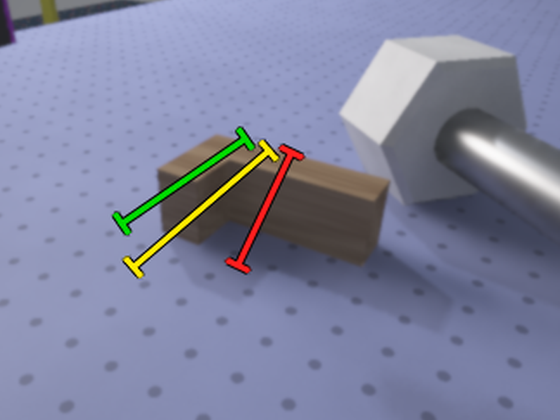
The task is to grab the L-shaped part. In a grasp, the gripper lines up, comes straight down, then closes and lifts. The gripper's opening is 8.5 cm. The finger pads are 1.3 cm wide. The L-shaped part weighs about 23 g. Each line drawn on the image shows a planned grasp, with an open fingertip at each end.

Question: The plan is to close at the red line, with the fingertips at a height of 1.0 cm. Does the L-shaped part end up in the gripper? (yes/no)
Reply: yes
